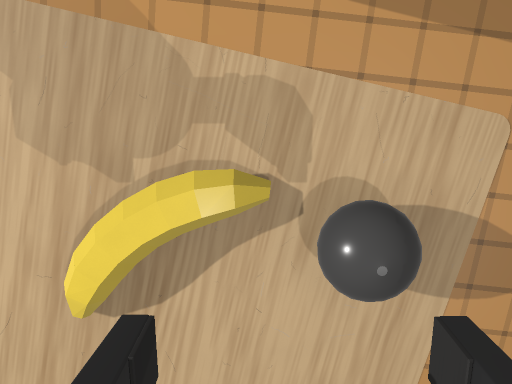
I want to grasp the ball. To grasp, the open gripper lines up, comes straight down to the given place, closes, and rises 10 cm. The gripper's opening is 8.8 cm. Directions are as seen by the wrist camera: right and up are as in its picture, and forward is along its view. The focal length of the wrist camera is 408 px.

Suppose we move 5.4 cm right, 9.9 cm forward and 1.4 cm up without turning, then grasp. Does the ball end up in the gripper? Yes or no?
Yes

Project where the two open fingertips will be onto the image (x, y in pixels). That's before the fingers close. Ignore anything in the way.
[295, 254] and [451, 254]

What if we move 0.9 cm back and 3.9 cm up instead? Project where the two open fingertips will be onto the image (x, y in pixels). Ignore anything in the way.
[148, 226] and [442, 226]

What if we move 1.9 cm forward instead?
[169, 326] and [408, 327]
